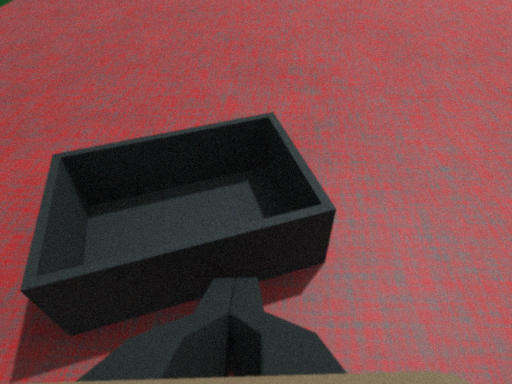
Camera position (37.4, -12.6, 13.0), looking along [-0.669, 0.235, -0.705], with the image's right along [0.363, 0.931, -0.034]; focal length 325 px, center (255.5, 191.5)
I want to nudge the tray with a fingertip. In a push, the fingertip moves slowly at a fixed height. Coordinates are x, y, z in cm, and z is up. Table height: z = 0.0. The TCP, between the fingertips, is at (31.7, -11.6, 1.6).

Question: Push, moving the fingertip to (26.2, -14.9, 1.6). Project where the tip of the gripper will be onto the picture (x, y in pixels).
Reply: (131, 223)

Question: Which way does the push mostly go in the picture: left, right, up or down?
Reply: left

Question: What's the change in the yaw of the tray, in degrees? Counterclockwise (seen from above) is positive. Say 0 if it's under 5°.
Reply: -32

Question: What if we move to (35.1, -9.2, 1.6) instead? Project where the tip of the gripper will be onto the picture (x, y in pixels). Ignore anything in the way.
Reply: (343, 367)

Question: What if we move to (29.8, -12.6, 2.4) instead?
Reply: (196, 259)

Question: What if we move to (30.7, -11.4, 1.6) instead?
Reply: (234, 278)
